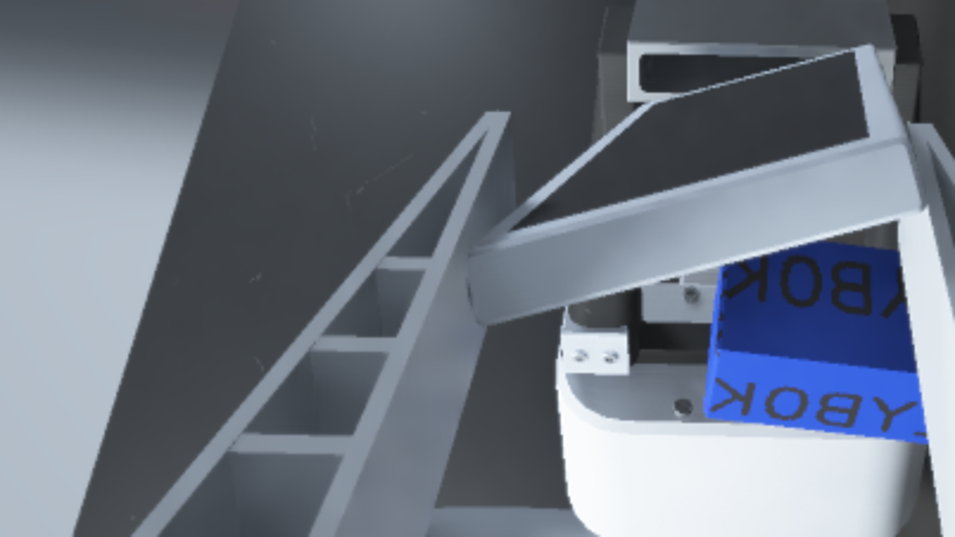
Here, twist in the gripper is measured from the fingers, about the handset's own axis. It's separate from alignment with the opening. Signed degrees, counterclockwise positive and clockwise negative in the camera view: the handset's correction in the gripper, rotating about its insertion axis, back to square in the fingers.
-17°
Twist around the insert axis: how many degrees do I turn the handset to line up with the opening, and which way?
18°, clockwise
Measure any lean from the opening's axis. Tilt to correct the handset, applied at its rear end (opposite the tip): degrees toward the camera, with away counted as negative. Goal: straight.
-24°
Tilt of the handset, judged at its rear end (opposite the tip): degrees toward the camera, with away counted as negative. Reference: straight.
24°
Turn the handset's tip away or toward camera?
toward
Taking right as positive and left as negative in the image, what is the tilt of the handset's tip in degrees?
4°
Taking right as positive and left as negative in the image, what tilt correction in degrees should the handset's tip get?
-4°
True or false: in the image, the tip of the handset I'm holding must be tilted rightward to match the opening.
False
